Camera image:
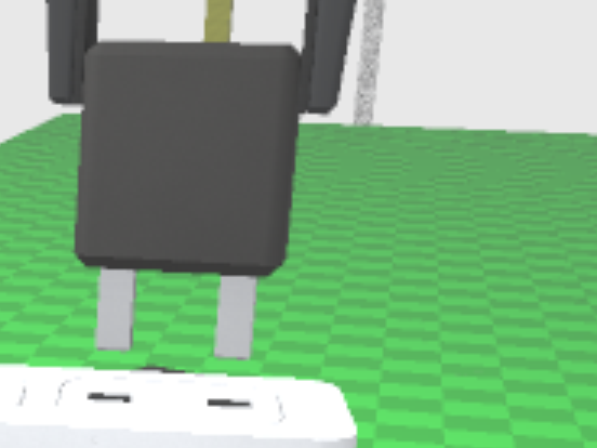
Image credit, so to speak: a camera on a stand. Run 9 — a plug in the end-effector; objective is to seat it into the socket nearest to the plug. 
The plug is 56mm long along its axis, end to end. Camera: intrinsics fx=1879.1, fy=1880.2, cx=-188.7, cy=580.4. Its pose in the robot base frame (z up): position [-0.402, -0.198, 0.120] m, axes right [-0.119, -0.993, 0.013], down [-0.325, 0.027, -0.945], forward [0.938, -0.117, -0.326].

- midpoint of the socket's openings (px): x=169, y=400
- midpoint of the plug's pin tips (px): x=172, y=353
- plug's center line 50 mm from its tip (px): x=193, y=75
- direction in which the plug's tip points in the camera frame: [-0.02, 0.96, 0.28]
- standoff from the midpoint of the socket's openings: 8.4 mm
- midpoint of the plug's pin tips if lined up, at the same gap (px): x=172, y=356
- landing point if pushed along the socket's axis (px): x=169, y=397
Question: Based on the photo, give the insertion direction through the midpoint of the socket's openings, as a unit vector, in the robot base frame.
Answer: [0.00, 0.00, -1.00]
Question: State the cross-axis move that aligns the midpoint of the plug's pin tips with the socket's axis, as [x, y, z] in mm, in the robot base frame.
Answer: [-2.1, 0.6, 0.0]
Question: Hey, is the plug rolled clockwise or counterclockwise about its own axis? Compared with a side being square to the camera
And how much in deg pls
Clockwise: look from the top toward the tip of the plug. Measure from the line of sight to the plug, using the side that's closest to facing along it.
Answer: clockwise, 7°
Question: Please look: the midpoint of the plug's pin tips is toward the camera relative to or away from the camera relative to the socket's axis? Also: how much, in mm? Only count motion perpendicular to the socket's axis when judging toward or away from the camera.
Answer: Hard to tell from this view: somewhere between 6.0 mm toward and 5.0 mm away. I'd look again from closer, or from another side.
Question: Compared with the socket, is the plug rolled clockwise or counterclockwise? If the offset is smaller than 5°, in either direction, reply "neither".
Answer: clockwise
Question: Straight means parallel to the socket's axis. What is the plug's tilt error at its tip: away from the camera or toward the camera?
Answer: The tip is off by 3° toward the camera.
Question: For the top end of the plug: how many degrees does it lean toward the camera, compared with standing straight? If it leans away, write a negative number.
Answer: -3°
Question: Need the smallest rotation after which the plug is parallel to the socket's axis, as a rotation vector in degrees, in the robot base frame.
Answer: [-1, -3, 0]
